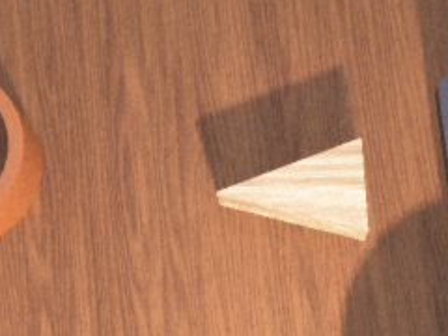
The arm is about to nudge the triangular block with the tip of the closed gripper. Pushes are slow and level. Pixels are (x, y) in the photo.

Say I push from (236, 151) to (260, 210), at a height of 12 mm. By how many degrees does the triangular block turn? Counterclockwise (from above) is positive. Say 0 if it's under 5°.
23
